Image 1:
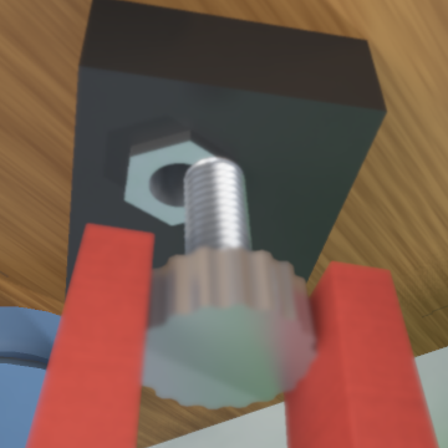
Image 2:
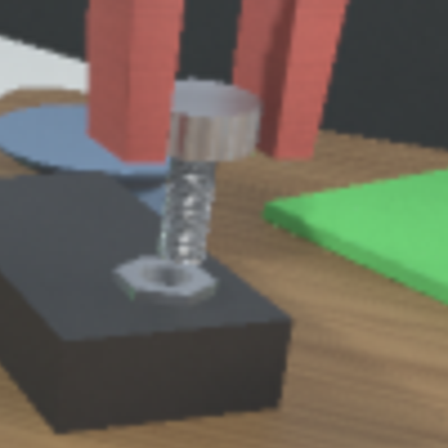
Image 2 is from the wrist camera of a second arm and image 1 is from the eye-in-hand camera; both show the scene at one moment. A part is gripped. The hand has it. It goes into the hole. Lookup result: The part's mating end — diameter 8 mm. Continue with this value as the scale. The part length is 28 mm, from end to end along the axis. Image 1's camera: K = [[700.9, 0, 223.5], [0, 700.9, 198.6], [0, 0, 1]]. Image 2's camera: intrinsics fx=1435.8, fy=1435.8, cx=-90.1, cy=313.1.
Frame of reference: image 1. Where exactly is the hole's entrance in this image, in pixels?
(180, 185)

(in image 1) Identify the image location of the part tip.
(214, 178)

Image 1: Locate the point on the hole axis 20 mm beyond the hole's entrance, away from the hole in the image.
(176, 295)

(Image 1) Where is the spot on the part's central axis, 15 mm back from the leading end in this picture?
(219, 265)

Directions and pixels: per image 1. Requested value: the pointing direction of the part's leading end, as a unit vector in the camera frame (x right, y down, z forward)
[-0.05, -0.69, 0.72]

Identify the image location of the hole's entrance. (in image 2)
(165, 275)

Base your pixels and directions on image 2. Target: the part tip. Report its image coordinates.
(181, 256)

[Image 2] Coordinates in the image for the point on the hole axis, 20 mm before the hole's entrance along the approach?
(178, 168)

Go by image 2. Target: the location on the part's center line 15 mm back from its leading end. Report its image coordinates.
(191, 173)

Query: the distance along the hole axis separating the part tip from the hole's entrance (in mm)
8.1

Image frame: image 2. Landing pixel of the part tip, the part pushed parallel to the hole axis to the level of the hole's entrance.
(175, 299)

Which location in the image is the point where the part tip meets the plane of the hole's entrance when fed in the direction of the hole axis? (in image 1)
(213, 137)

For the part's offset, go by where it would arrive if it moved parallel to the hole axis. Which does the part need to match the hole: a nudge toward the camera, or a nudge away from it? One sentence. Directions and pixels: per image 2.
It needs a nudge away from the camera.

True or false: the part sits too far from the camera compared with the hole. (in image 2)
False

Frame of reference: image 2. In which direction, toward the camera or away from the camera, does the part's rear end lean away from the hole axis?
Toward

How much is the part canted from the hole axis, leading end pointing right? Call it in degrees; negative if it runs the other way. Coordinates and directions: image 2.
0

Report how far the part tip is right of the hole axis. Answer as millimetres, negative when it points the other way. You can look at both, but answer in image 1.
4.7

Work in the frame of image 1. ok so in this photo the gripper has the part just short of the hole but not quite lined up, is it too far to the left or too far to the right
too far to the right
